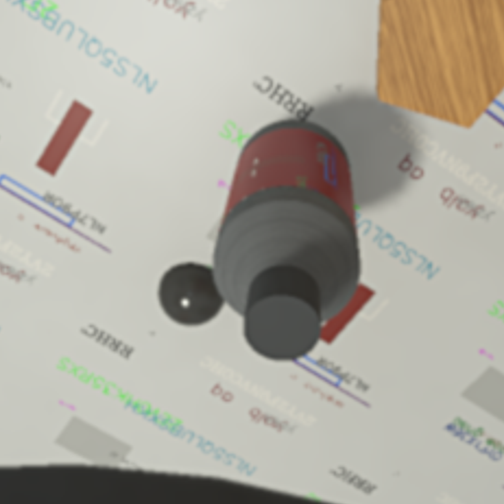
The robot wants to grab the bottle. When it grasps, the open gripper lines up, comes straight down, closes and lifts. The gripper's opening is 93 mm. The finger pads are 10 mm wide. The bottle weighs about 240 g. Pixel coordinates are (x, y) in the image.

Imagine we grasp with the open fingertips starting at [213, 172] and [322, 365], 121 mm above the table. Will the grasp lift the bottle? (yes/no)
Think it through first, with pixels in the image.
Way in: clear.
The fingers overlap it by 25 mm from their tips.
Width at the pads: 30 mm
Once gripped, the pads press on it about 20° from head-on.
Weight: about 240 g
Center of mass: [289, 223], 1 mm horizontally from the middle of where it's gripped
The pads can hold that.
Answer: yes
